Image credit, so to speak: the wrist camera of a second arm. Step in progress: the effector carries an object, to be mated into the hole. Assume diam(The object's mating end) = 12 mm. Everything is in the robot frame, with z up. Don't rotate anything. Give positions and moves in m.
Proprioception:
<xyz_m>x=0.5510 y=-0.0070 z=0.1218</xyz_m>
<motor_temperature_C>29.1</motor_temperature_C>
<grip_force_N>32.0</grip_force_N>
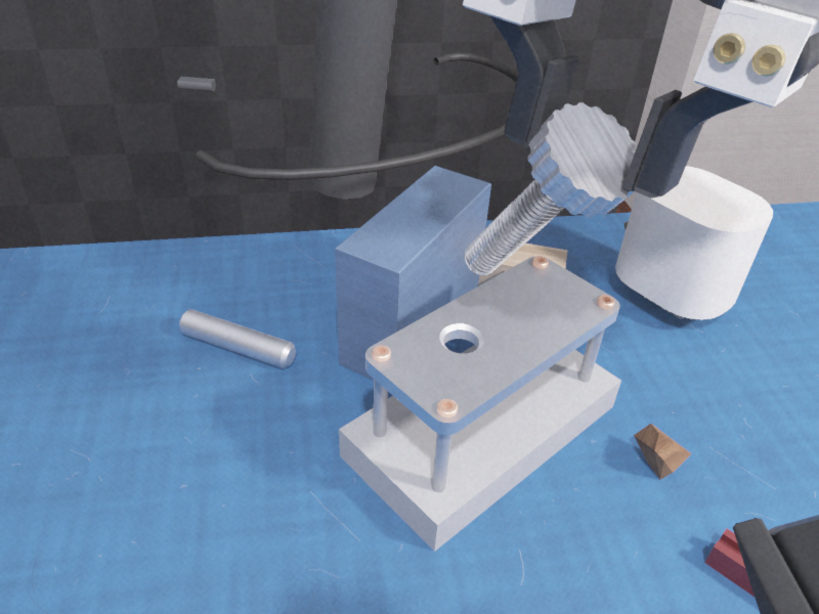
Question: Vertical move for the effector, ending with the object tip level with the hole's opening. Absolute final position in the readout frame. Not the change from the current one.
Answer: x=0.5510 y=-0.0070 z=0.0925
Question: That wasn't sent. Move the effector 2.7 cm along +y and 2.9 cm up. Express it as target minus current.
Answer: x=0.0000 y=0.0270 z=0.0290
